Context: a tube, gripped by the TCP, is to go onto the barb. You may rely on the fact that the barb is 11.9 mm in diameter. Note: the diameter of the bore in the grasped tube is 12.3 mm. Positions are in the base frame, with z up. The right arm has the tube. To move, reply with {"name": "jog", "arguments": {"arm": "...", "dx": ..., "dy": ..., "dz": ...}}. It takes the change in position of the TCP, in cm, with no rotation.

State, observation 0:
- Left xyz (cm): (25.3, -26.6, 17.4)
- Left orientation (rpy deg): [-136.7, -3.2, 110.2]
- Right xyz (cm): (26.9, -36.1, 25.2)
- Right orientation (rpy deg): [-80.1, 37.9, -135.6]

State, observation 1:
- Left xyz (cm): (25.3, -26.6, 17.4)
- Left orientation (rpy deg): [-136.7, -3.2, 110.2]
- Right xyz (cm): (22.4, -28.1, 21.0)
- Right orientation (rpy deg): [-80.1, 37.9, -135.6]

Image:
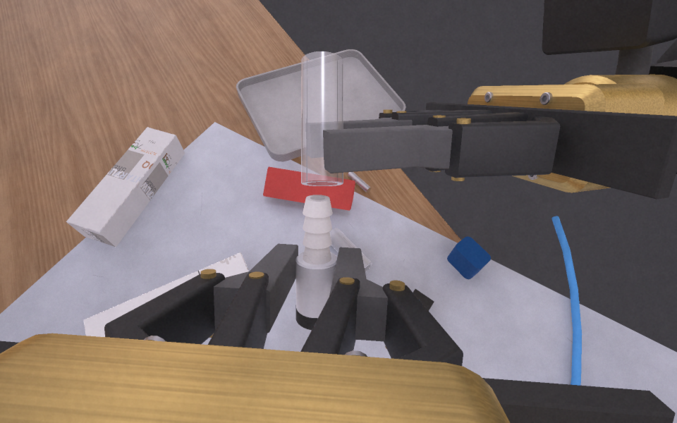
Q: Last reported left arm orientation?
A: [-136.7, -3.2, 110.2]
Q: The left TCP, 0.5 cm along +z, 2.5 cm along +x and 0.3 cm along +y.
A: {"name": "jog", "arguments": {"arm": "left", "dx": 2.5, "dy": 0.3, "dz": 0.5}}
